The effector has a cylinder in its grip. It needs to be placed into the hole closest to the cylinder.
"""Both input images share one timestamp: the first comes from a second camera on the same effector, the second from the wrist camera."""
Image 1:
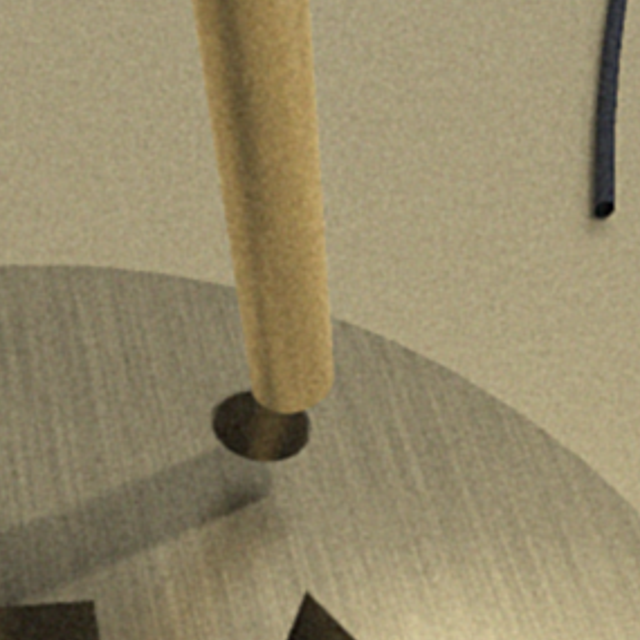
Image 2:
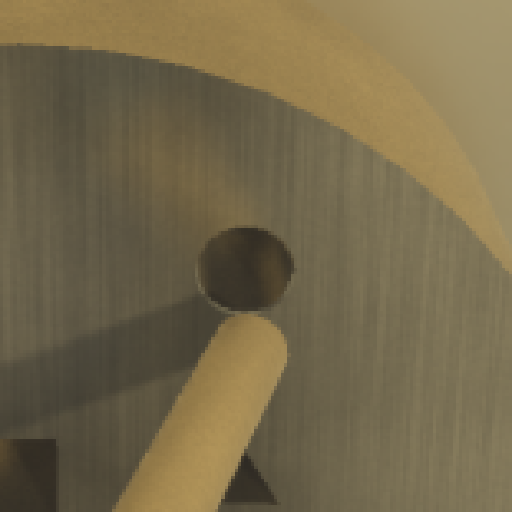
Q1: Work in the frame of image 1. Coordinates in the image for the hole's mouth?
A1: [261, 423]

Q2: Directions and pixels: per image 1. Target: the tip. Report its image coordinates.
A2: [292, 379]

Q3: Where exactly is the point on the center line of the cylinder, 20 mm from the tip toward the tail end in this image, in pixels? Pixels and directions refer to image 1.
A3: [276, 233]

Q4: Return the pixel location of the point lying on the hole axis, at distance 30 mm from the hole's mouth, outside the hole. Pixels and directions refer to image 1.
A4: [321, 197]

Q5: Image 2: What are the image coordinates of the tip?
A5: [250, 348]

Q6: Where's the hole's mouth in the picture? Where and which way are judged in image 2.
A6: [245, 271]

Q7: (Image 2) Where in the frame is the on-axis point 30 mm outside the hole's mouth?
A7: [256, 400]

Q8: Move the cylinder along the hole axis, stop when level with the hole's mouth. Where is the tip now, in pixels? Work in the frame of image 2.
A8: [247, 303]

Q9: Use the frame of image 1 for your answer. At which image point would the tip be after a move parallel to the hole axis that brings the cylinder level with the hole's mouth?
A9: [271, 451]

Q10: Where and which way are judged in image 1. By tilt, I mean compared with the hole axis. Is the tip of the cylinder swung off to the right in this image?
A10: Yes.

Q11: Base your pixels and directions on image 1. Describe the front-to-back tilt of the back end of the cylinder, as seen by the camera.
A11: Leaning toward the camera

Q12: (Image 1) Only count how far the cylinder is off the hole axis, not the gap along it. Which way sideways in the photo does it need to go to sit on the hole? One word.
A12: left

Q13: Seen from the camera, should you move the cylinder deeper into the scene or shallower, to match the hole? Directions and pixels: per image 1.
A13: Deeper

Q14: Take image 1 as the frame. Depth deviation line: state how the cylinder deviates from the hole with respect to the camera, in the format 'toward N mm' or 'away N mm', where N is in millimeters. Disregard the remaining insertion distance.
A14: toward 3.9 mm

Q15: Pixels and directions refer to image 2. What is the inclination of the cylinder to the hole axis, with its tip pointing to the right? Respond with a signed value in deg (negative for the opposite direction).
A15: 18
